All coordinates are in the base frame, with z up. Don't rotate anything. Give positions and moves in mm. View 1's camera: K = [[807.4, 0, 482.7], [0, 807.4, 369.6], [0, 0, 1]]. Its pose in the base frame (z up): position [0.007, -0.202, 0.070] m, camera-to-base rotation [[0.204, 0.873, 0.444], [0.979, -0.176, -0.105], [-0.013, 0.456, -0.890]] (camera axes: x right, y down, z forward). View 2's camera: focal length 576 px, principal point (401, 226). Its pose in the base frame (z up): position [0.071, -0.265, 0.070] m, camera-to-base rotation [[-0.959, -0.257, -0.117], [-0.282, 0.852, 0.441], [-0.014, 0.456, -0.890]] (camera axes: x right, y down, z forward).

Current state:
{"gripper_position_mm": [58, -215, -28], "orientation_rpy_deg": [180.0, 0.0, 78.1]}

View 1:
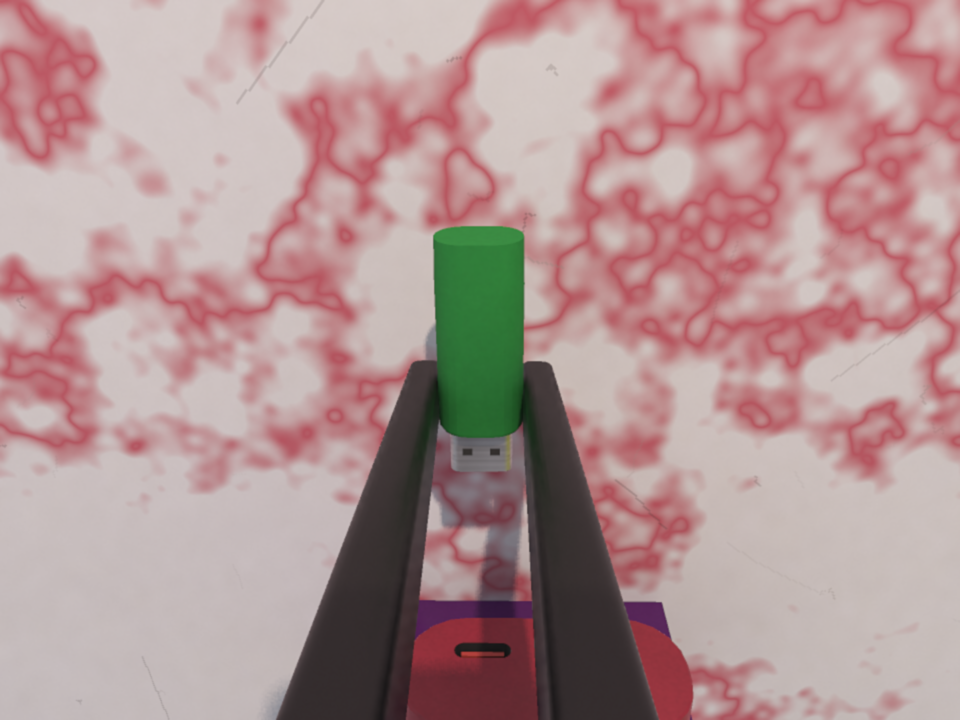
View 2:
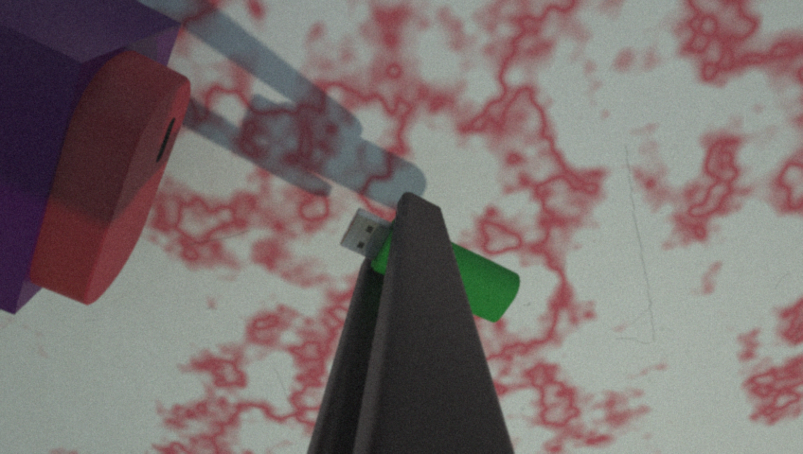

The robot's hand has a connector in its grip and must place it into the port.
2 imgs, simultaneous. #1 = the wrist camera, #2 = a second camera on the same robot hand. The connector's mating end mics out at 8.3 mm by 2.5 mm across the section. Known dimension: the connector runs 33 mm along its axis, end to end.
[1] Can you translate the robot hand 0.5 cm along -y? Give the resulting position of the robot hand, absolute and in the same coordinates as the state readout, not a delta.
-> [58, -220, -28]

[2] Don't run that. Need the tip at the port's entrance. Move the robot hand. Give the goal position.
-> [91, -222, -28]
